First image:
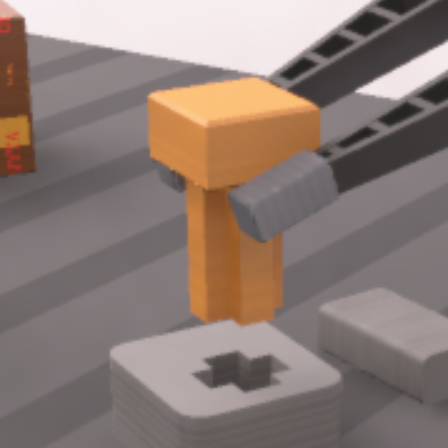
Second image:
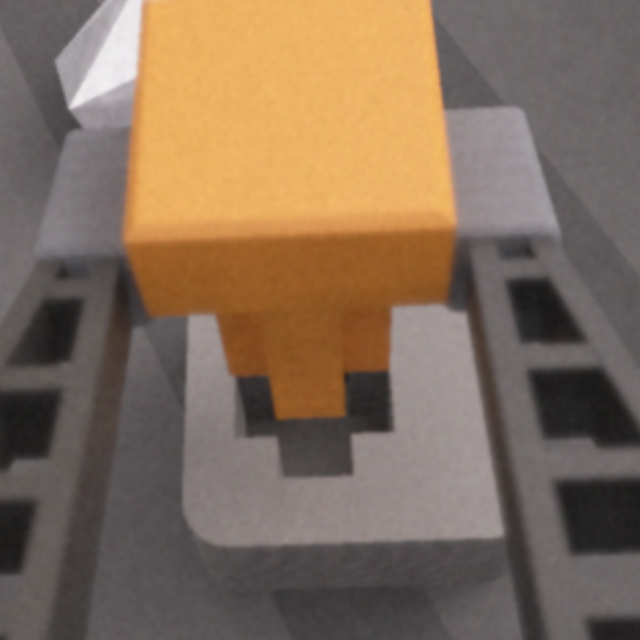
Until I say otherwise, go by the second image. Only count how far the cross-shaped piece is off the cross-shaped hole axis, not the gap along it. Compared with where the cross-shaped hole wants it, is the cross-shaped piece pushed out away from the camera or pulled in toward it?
Pushed out

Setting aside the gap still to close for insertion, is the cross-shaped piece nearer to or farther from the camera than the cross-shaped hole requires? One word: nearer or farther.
farther

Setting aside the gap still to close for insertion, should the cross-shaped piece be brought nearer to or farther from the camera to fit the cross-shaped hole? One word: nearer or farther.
nearer
